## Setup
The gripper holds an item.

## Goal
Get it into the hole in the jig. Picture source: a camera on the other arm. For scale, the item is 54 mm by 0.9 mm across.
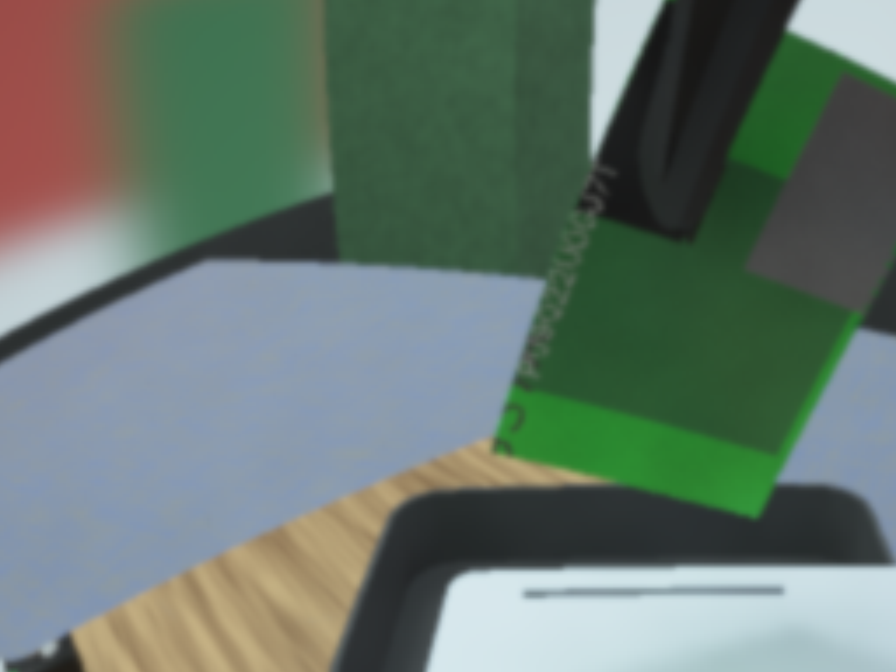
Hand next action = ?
Swing the item's back end 20° to the left, pivoting on its tip. Turn it 7° clockwise, as seen from its back end. Move the item 5 mm to the right and 5 mm further from the camera. Then push it straight in.
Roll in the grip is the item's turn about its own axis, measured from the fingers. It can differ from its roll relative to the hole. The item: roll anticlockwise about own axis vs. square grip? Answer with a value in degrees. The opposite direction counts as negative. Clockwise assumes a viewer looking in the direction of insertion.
-18
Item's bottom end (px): (628,484)
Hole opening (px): (654,591)
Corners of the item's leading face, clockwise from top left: (497,452), (749,514), (750,516), (497,455)
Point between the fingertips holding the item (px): (794,182)
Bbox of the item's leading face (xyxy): [497, 452, 750, 516]
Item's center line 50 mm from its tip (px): (735,242)
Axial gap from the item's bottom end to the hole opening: 29 mm
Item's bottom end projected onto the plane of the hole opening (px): (630,606)
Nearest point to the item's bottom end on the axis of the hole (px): (655,471)
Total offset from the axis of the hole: 7 mm
